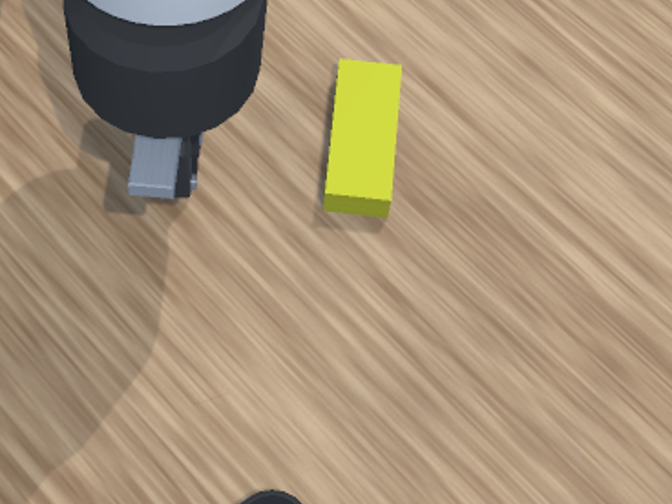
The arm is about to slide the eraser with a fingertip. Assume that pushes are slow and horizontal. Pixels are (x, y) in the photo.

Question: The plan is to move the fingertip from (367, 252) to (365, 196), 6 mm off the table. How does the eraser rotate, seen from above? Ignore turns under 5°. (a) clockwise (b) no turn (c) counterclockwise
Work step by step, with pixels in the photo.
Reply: In the photo, it goes mostly up.
The center of mass is at (363, 136).
The push's line passes through the center of mass.
Pushing up, through the center of mass, slides it with almost no turn.
Answer: b
